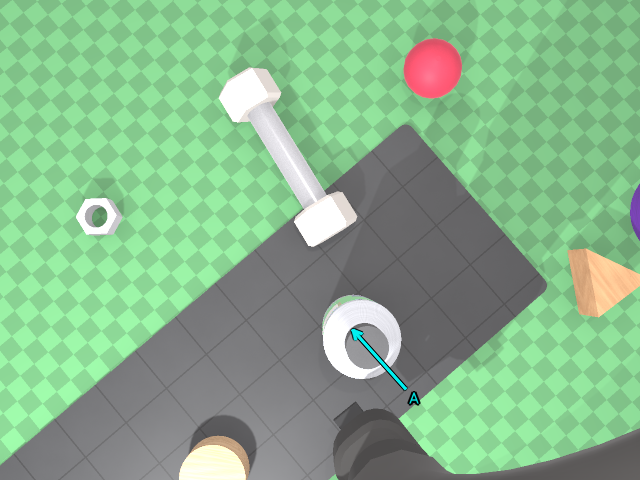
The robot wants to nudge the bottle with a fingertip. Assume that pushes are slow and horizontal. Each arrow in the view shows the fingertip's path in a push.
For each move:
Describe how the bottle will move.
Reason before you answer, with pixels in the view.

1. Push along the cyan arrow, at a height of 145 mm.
Center of mass: (358, 333)
Path: (405, 388) to (353, 330)
The push is 145 mm up, and the edge of the base is 29 mm past the center of mass.
Tipping takes table friction over about 0.2, and most tables have more.
Answer: It starts to tip over.
